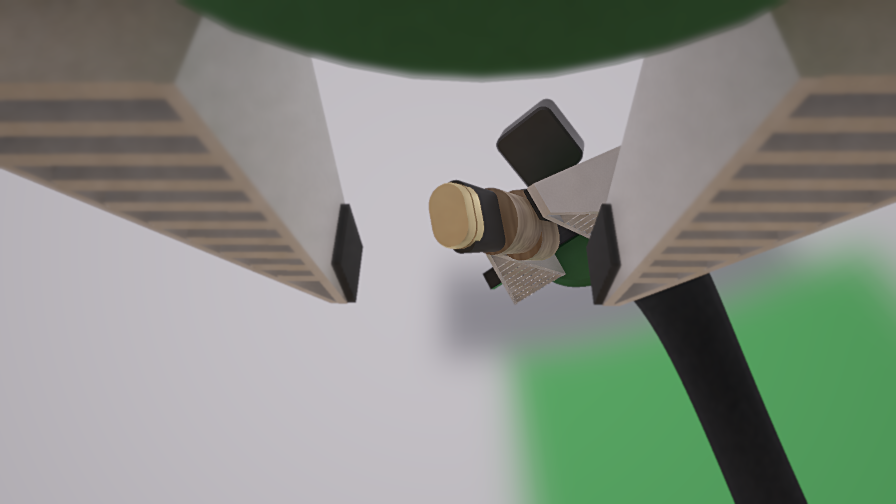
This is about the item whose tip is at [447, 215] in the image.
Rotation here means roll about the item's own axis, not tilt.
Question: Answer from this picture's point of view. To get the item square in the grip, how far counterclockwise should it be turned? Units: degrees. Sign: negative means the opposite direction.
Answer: 19

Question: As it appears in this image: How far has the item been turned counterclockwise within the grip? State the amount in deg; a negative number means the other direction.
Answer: -19
